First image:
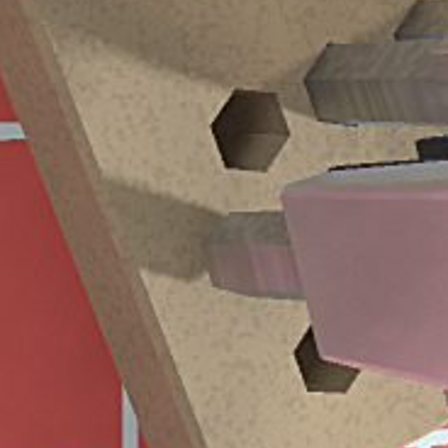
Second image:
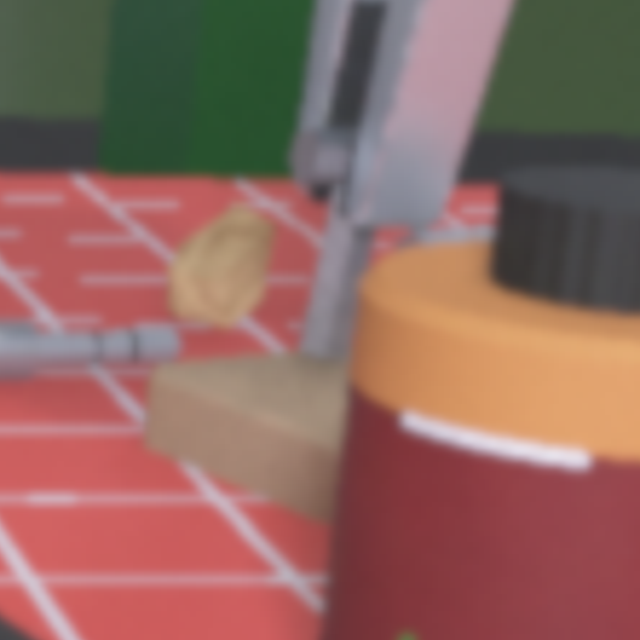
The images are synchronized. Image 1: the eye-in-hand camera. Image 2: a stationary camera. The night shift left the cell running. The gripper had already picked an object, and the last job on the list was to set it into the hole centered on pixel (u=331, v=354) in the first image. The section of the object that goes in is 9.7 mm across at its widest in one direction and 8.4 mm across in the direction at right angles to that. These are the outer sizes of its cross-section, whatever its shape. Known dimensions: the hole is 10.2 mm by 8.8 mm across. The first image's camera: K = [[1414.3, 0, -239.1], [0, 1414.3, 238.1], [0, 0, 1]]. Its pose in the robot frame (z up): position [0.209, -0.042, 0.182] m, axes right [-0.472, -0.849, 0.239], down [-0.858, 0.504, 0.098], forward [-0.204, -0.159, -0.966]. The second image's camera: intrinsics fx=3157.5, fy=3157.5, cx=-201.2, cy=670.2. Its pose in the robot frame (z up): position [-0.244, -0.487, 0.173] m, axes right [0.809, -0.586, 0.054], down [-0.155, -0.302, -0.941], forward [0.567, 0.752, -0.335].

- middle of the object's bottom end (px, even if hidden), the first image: [236, 254]
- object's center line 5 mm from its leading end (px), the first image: [263, 255]
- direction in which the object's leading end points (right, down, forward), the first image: [-0.26, 0.00, 0.96]
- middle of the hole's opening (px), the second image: [275, 383]
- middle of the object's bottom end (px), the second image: [323, 354]
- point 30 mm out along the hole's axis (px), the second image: [294, 209]
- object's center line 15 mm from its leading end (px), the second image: [341, 271]
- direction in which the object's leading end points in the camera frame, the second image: [-0.15, 0.93, 0.35]
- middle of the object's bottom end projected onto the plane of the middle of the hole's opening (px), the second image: [322, 365]
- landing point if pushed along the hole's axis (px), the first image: [226, 252]

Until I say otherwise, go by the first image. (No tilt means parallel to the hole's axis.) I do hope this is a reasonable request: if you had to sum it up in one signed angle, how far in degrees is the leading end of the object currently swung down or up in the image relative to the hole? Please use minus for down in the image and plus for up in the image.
-6°

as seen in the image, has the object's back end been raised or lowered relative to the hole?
it's been raised.

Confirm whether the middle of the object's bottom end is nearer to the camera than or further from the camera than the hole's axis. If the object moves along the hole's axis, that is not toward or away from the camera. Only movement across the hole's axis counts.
nearer

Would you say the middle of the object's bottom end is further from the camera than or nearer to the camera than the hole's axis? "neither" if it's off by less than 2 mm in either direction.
nearer

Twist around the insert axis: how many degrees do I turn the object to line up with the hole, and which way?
9°, counterclockwise

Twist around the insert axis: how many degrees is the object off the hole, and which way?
9°, clockwise

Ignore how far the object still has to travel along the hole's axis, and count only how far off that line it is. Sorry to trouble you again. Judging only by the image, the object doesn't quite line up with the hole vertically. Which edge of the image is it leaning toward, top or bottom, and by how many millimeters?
Top, 8 mm

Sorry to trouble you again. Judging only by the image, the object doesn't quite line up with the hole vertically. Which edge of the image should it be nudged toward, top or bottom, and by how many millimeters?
Bottom, 8 mm

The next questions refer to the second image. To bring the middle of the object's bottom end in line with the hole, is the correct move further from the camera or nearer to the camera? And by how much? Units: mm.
17 mm nearer

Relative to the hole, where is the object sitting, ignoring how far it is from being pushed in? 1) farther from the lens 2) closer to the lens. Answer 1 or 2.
1
